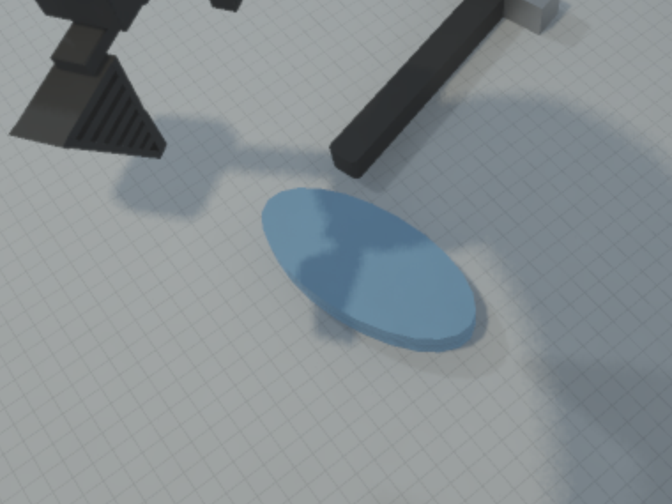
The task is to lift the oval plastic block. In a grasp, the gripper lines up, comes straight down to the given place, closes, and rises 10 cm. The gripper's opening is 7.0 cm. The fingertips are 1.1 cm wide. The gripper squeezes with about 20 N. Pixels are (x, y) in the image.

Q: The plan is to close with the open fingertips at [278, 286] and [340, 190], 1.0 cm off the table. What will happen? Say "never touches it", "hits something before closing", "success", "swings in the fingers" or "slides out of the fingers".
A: success
